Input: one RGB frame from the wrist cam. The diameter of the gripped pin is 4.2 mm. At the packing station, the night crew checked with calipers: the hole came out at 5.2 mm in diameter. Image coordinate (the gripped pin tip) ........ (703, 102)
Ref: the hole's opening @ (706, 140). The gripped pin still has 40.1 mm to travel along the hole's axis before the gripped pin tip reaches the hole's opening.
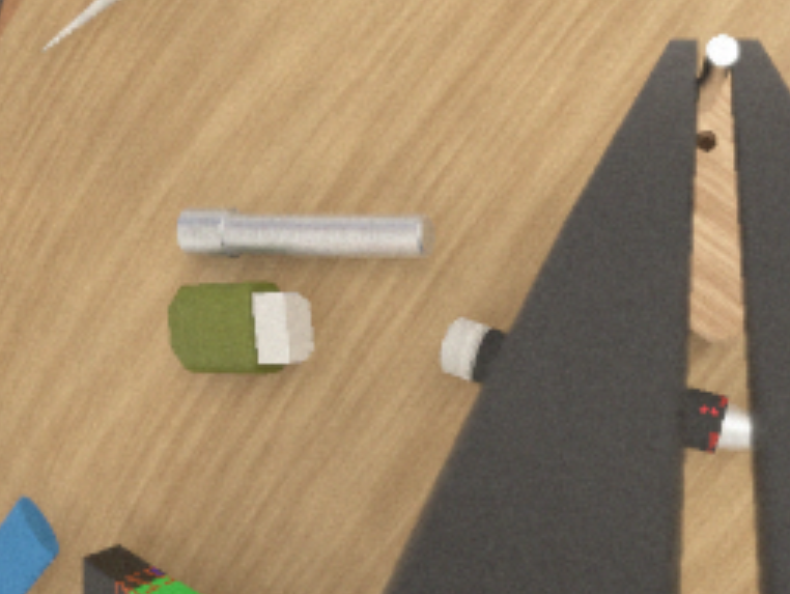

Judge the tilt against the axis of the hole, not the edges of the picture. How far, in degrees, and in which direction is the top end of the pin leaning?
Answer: 6° to the right
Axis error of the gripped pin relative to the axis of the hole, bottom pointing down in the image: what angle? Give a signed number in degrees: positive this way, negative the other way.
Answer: 0
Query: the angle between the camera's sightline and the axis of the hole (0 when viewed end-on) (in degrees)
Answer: 10
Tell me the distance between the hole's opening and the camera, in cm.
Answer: 17.9 cm
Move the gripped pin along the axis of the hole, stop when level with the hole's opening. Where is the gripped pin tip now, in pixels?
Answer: (706, 140)
